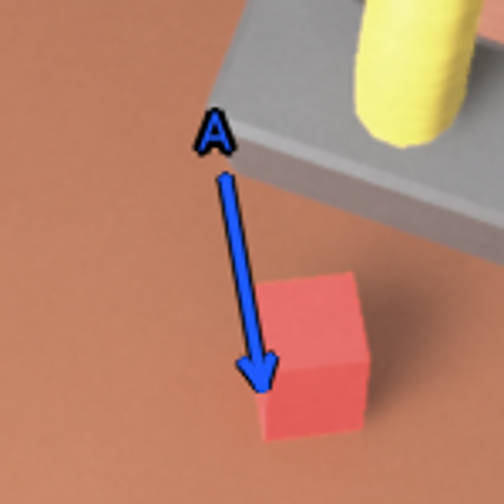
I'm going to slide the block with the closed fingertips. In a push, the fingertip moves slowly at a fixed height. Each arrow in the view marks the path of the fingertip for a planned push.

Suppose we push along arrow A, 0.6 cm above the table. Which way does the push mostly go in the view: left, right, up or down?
down

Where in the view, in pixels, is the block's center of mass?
[307, 358]

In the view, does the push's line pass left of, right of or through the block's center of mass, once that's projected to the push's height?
Left of it

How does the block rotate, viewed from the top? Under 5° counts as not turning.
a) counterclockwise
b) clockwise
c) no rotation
a
